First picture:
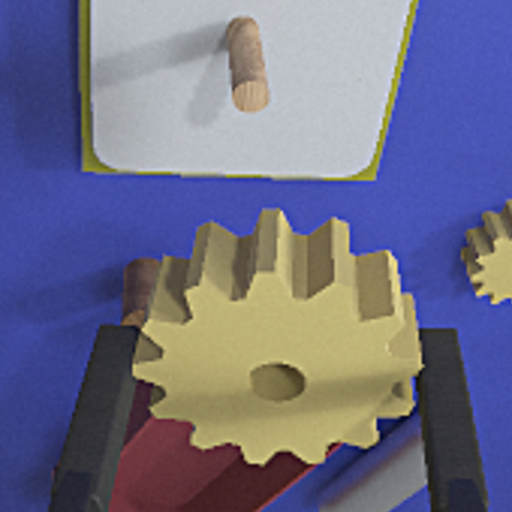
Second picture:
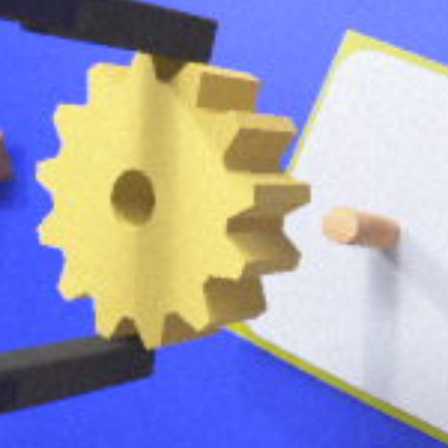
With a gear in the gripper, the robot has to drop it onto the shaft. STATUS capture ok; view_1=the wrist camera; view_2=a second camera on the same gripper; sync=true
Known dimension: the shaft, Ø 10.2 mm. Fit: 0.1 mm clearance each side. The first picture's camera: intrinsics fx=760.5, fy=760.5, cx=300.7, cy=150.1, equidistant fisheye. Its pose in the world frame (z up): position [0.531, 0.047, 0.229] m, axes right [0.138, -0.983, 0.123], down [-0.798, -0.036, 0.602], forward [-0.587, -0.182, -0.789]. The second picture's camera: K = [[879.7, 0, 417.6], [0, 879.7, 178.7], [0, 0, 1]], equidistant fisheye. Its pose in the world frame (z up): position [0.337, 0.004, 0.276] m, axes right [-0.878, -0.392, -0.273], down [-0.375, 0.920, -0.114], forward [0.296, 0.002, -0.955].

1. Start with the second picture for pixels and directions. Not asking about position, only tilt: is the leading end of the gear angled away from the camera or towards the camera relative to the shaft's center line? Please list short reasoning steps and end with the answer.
If it were straight, the gear would be seen about 31° from end-on
It's seen about 39° from end-on
Its rear end leans 39 - 31 = 8° away from the camera, so its leading end points towards the camera
=> Towards
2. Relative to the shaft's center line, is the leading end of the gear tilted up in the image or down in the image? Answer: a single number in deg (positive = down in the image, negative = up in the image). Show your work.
Leading end at (193, 198)
10 mm back along its center line: (159, 198)
If it were straight, that would be at (165, 192)
The difference has a component of 7.2 px down in the image
At about 5.65 px/mm, that's 7.2 / 5.65 = 1.3 mm
Its rear end leans asin(1.3 / 10) = 7° that way, so its leading end points up in the image
=> -7
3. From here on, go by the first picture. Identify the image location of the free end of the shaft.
(251, 97)
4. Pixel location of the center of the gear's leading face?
(280, 316)
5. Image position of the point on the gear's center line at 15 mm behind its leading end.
(277, 374)
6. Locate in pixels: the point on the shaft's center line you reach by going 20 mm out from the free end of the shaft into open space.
(256, 141)
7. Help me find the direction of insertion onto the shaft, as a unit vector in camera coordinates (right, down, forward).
[-0.12, -0.60, 0.79]
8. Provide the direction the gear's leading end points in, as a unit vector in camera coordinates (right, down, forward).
[0.02, -0.52, 0.86]
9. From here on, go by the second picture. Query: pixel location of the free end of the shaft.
(339, 225)
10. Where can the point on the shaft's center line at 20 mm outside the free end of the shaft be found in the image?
(310, 219)
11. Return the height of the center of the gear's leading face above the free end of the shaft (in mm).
76.9 mm
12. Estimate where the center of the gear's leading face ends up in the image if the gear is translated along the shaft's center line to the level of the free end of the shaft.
(339, 225)
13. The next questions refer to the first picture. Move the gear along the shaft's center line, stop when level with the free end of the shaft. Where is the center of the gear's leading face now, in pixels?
(251, 97)
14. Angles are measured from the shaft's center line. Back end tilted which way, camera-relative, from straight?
Toward the camera.
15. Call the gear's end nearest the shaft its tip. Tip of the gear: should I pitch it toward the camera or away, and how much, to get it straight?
Toward, 7°
